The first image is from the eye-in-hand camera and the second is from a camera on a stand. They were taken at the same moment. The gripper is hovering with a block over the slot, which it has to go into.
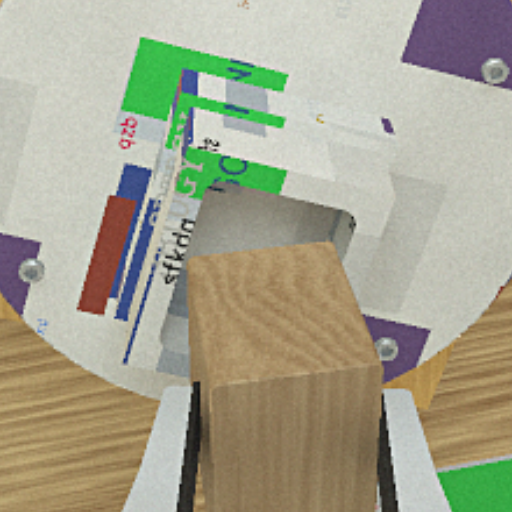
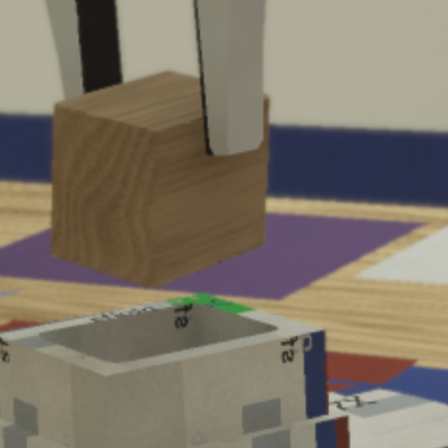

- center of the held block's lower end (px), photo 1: [261, 330]
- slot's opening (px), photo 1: [256, 282]
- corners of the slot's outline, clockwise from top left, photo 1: [208, 177], [360, 214], [300, 379], [155, 347]
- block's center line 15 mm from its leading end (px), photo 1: [283, 413]
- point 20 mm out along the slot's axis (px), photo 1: [261, 376]
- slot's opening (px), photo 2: [157, 331]
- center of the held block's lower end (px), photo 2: [158, 249]
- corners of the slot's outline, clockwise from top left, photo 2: [30, 334], [195, 301], [285, 328], [114, 364]
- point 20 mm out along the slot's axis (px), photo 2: [150, 196]
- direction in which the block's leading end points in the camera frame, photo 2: [-0.01, 0.98, 0.18]
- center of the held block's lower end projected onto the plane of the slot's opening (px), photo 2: [162, 330]
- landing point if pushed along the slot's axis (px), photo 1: [257, 276]
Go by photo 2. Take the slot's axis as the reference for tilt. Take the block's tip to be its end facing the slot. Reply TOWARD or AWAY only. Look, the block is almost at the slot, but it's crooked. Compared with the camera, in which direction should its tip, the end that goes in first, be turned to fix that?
TOWARD
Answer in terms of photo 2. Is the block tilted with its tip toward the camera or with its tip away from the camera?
It's tilted 7° with its tip away from the camera.
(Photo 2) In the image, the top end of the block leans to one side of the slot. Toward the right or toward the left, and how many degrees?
Toward the right, 4°
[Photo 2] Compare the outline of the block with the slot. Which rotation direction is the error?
Counterclockwise
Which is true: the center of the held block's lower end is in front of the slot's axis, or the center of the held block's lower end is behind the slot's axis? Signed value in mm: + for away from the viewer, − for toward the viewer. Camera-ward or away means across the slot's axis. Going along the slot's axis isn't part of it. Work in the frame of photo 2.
+1
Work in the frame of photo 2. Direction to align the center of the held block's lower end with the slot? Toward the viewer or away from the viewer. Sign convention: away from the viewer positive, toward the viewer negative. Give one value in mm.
-1
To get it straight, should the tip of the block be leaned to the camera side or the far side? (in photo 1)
Lean it 3° to the far side.
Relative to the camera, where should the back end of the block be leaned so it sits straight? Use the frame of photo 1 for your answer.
Toward the camera
